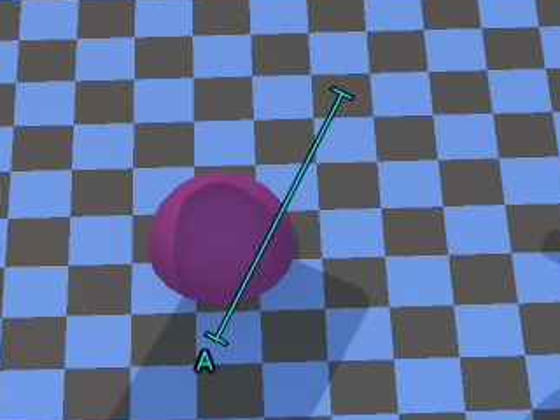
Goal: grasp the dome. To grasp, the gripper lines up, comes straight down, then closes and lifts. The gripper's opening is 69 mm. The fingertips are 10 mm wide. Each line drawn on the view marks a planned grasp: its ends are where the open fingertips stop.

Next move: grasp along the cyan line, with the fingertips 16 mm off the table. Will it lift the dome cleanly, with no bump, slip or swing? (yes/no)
no
